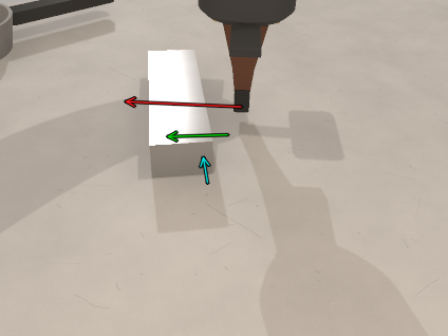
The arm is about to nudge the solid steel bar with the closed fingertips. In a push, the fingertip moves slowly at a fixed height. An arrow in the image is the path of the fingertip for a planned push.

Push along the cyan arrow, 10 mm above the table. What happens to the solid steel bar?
It slides along with almost no turn.
